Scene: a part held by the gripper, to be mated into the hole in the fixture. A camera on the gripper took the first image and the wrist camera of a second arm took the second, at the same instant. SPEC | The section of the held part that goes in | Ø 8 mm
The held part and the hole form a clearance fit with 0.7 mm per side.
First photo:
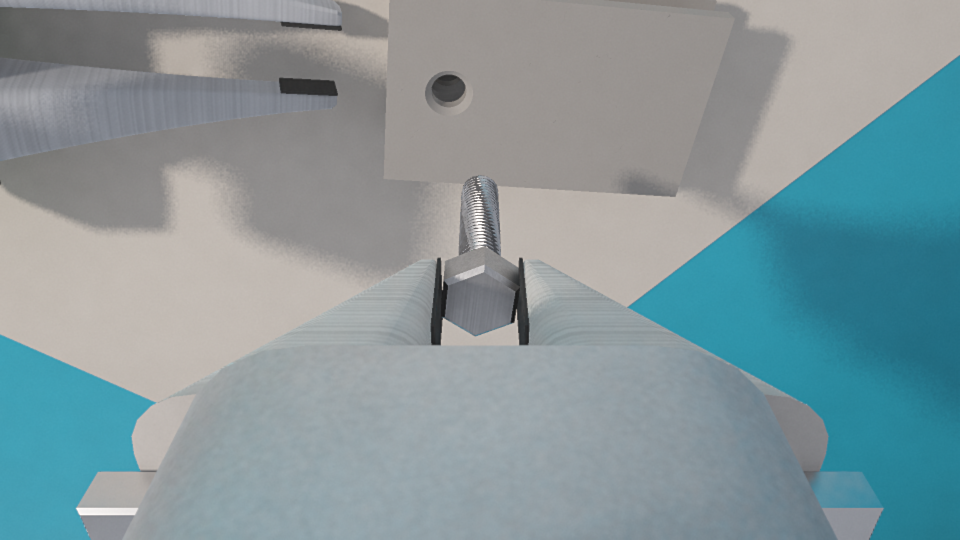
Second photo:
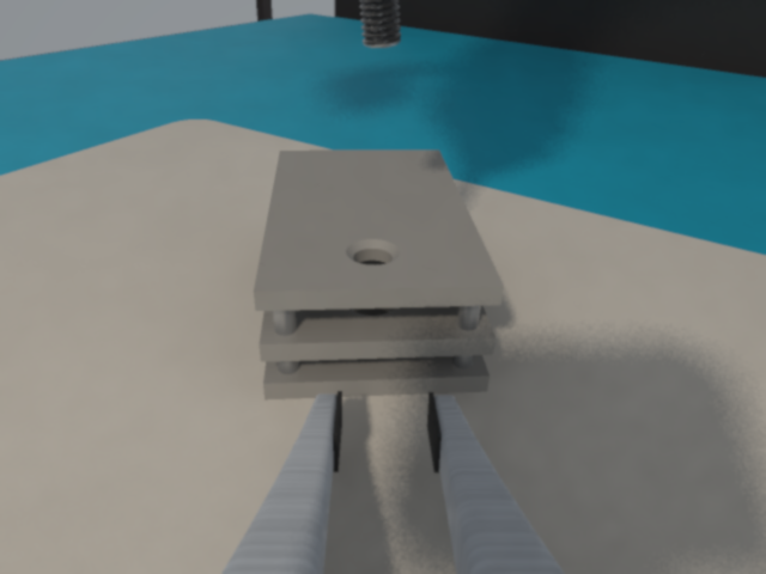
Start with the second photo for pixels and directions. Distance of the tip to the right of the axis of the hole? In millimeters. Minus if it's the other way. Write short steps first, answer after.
Tip at (382, 42), hole at (372, 251)
Gap along the axis ≈ 45.2 mm
Pushed straight in, it lands at (377, 240)
Its miss has a component of 4.2 px to the right
Scale that way ≈ 4.19 px/mm
Offset = 4.2 / 4.19 = 1.0 mm
So: +1.0
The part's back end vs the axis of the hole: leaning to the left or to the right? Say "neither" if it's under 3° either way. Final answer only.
Left
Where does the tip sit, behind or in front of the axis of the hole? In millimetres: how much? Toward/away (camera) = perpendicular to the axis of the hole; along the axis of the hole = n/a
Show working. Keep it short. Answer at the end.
The second photo: tip at (382, 42), hole at (372, 251)
The first photo: tip at (479, 191), hole at (449, 93)
Let g be the gap along the axis, d the offset away from the second photo's camera, and s the offset to the right in the second photo
s ≈ 1.0 mm
In the second photo it looks 42.2 mm out along the axis: 0.88 g + 0.48 d = 42.2
In the first photo it looks 5.0 mm across the axis (right is positive): 0.97 d - 0.23 s = 5.0
Solving: g = 45.0 mm, d = 5.4 mm
So: Behind, 5.4 mm
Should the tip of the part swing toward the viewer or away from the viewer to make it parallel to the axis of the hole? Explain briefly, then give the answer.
If it were straight, the part would be seen about 80° from end-on
It's seen about 75° from end-on
Its back end leans 80 - 75 = 5° toward the viewer, so its tip points away from the viewer
So: Toward
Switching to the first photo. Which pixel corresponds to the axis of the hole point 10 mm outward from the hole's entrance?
(450, 110)
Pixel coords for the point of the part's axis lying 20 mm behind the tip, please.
(479, 236)
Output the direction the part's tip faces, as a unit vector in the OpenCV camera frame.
[0.00, -0.53, 0.85]
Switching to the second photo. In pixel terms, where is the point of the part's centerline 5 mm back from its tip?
(380, 16)
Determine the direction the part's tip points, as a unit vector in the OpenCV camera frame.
[0.07, 0.79, 0.60]
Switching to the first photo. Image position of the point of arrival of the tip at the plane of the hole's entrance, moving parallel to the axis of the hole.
(468, 100)
